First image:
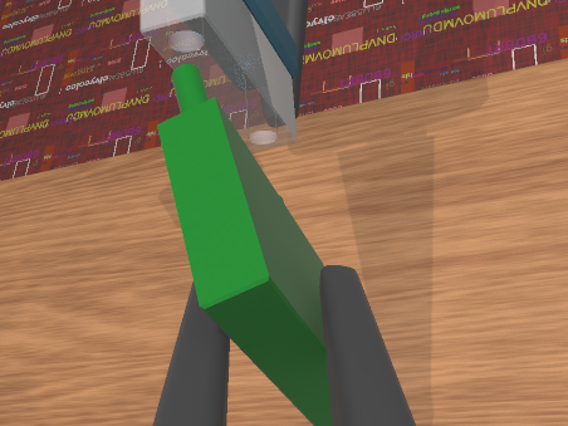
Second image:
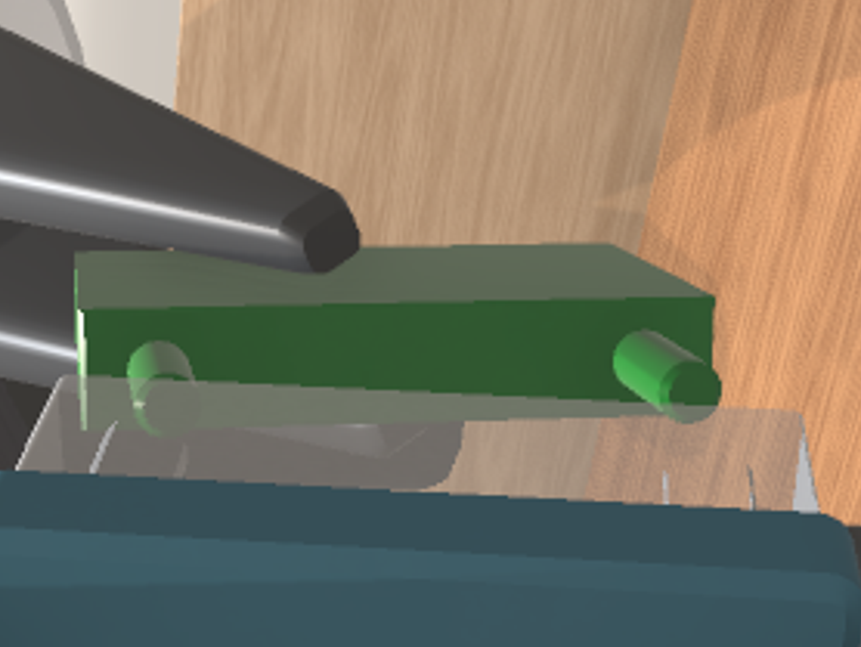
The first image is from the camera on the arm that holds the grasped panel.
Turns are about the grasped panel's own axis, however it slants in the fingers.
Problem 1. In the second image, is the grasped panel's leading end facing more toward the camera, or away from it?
Toward

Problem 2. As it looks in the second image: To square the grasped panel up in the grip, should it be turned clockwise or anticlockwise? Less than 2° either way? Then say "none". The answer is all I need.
Anticlockwise

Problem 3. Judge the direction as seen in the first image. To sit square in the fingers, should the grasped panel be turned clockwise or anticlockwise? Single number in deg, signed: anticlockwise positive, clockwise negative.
-23

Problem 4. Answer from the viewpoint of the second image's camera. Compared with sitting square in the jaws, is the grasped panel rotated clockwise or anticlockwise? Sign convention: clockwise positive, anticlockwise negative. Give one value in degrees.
23
